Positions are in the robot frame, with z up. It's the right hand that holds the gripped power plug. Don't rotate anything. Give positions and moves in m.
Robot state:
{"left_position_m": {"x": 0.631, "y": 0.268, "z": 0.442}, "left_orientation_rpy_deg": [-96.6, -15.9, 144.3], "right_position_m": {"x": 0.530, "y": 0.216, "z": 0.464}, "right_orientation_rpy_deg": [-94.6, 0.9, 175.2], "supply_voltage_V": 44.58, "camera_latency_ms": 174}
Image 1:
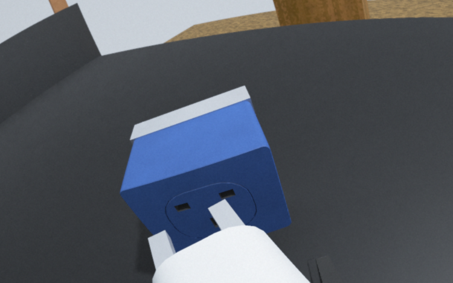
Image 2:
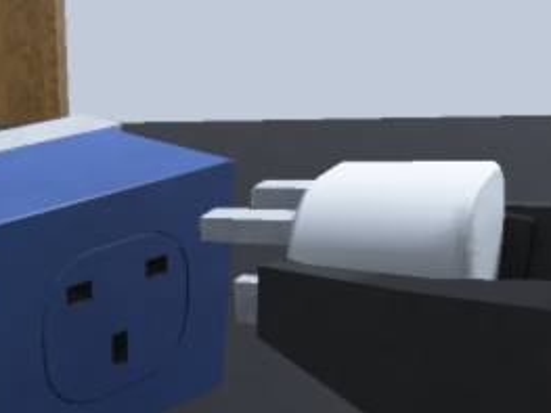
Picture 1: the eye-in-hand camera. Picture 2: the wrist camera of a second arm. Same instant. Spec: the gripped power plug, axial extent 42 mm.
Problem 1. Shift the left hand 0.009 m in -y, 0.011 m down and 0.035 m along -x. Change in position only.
{"x": -0.035, "y": -0.009, "z": -0.011}
